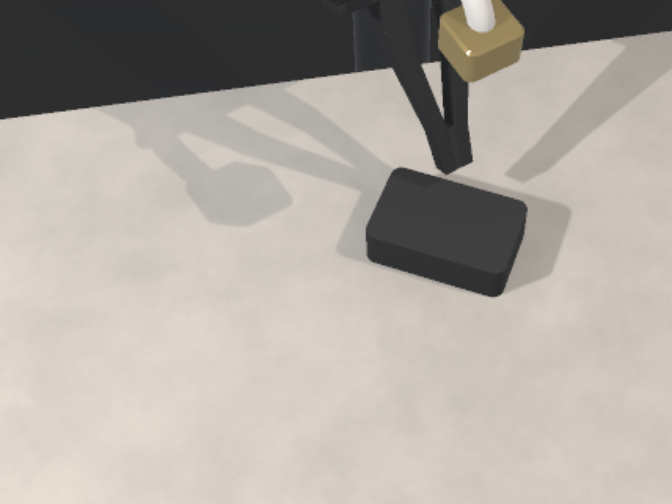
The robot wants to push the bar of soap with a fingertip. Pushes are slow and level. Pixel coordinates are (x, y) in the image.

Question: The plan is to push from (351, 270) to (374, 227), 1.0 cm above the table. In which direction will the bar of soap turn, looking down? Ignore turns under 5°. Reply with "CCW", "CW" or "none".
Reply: CW
